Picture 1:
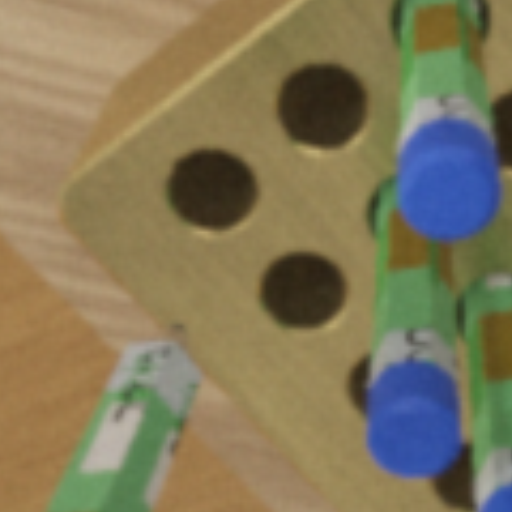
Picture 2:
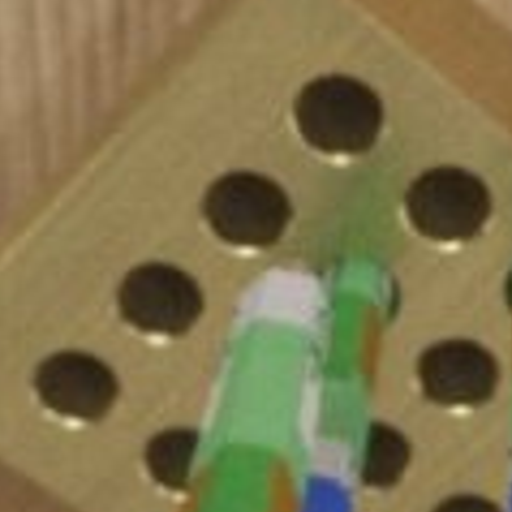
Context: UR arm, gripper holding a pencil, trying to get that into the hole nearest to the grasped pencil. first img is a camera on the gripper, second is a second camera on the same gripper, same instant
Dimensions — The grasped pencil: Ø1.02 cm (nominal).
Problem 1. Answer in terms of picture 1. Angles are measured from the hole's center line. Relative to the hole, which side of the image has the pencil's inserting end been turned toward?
Right
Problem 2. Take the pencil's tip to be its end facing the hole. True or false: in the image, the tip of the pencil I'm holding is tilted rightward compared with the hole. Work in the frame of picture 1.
True
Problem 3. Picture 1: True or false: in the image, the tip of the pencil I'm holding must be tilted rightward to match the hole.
False
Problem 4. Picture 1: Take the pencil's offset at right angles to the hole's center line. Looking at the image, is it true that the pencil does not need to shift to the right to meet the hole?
Yes
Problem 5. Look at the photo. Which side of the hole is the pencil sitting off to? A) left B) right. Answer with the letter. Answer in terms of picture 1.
B
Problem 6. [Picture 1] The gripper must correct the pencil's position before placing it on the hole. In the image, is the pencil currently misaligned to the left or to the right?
To the right
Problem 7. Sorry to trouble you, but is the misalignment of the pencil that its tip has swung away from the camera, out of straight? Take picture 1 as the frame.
Yes
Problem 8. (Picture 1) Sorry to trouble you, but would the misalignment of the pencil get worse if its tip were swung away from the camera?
Yes
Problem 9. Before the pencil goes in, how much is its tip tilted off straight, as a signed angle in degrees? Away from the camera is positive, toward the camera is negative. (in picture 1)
+2°
